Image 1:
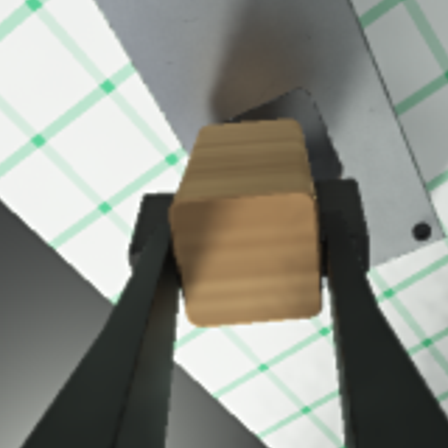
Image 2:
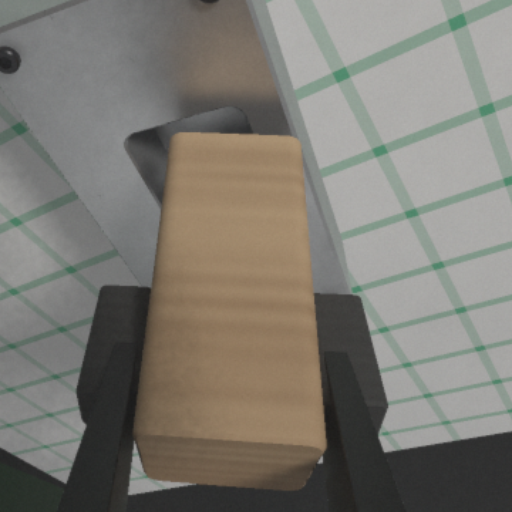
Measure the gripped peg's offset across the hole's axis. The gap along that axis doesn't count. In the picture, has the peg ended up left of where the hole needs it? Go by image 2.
No
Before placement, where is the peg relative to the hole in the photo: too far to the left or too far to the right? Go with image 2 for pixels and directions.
It's too far to the right.
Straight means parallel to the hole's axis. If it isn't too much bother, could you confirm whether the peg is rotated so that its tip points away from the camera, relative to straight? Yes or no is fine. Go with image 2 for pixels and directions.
No
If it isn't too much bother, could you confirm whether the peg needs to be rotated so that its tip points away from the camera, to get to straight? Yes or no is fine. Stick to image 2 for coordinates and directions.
Yes
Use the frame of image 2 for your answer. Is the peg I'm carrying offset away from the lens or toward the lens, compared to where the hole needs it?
It's offset toward the lens.
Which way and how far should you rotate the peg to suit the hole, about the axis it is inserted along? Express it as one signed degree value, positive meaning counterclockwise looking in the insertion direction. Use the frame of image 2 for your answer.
+21°
